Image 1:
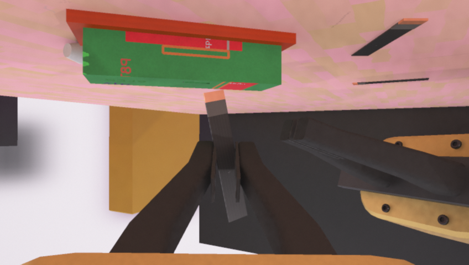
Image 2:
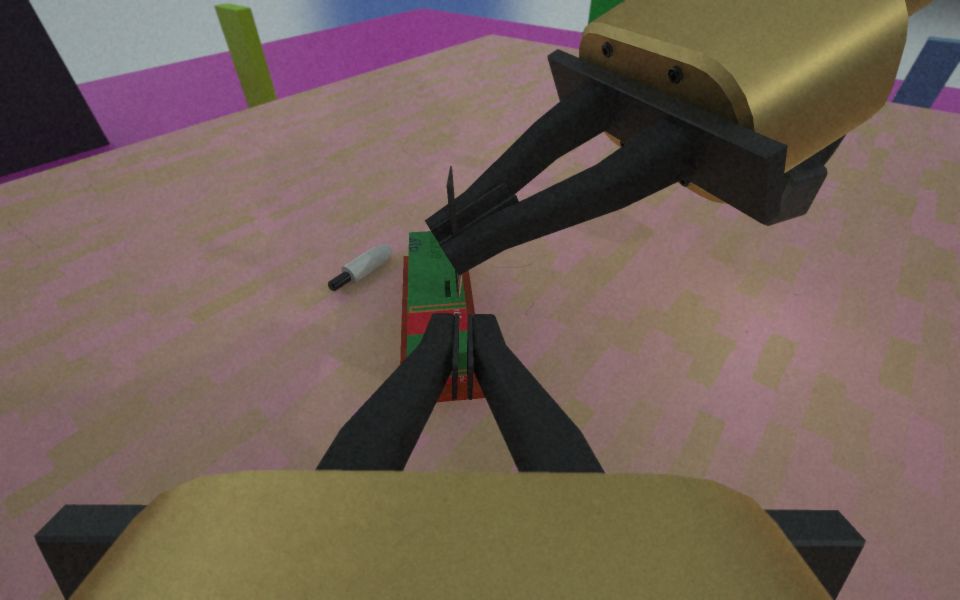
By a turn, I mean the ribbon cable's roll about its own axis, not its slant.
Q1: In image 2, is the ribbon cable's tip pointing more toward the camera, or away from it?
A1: Away

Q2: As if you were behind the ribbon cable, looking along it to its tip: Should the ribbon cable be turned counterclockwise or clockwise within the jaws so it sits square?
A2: Counterclockwise

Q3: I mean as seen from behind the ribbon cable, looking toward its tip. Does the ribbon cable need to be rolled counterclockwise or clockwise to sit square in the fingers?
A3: Counterclockwise
